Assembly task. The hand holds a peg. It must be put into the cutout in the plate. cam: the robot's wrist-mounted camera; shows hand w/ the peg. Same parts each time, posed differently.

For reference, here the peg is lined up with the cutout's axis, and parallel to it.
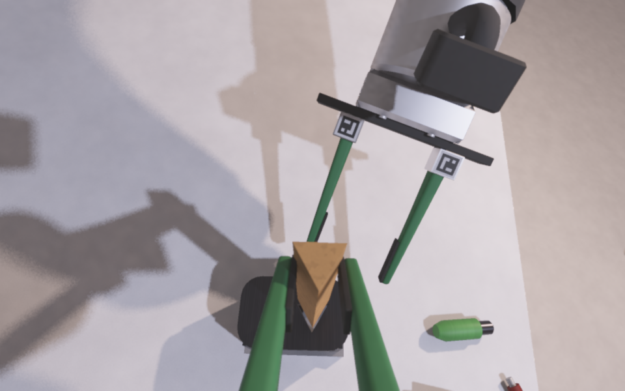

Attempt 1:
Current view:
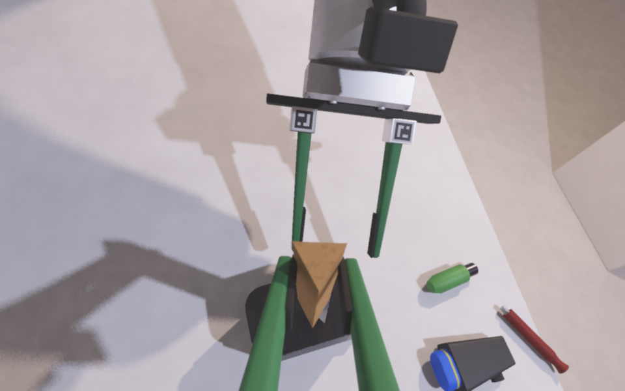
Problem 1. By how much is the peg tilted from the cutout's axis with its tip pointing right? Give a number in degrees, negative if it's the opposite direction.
0

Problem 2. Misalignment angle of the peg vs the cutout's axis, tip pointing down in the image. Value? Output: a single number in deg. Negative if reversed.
0
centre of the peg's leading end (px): (313, 308)

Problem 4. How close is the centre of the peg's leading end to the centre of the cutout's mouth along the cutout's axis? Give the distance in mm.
Hard to tell when looking along the axis: roughly 0 to 22 mm. A look from the side would settle it.

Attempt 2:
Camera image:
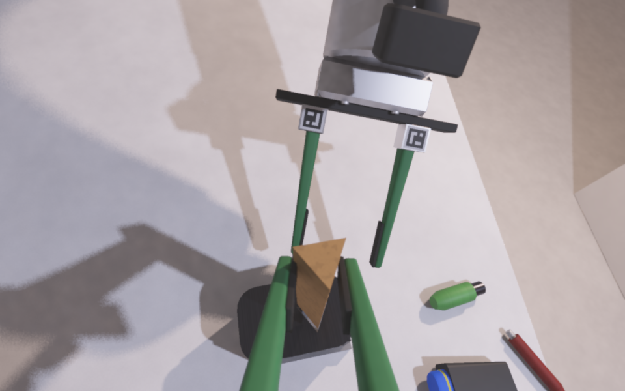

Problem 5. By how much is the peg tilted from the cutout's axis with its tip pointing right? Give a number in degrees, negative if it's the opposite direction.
0

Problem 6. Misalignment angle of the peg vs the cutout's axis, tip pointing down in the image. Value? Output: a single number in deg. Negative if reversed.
0
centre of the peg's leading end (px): (314, 310)

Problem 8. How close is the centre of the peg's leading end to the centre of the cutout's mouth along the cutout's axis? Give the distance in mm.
Hard to tell when looking along the axis: roughly 0 to 15 mm. A look from the side would settle it.

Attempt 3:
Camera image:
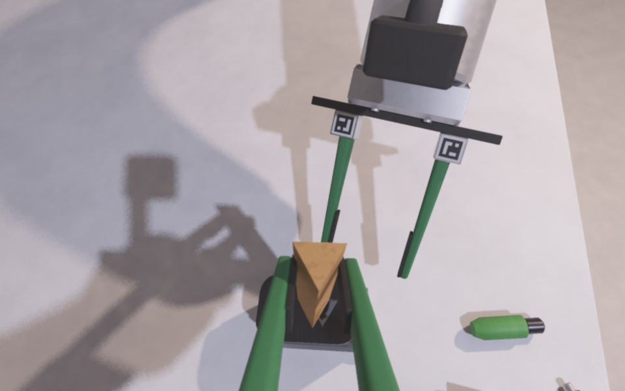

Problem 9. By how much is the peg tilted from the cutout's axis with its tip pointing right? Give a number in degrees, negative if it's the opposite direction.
-16

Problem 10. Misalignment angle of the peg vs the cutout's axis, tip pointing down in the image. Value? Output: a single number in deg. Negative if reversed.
-1
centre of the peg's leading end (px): (313, 308)
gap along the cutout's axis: 24.9 mm
